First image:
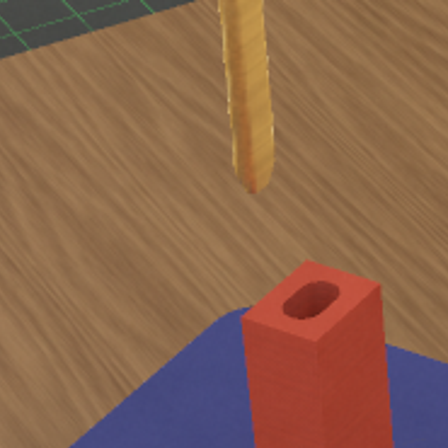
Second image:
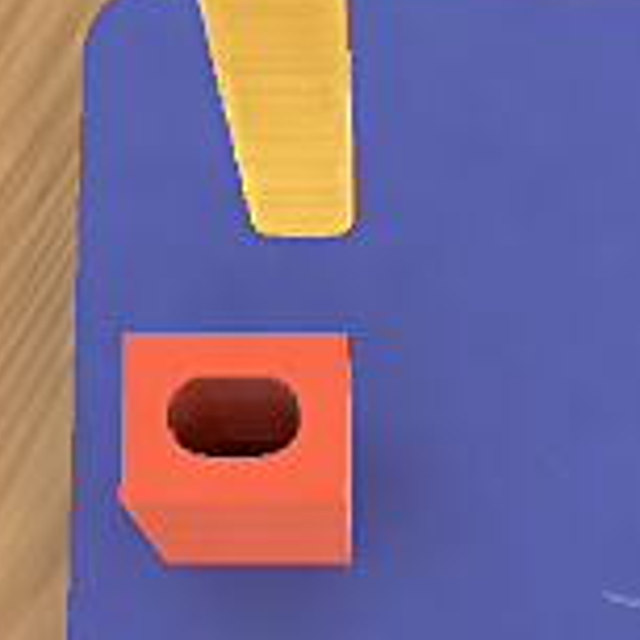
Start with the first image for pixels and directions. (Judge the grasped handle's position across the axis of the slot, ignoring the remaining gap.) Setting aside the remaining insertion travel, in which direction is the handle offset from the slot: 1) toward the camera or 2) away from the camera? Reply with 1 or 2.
2
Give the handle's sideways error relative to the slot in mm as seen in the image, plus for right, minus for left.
-7 mm
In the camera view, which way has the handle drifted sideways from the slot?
To the left
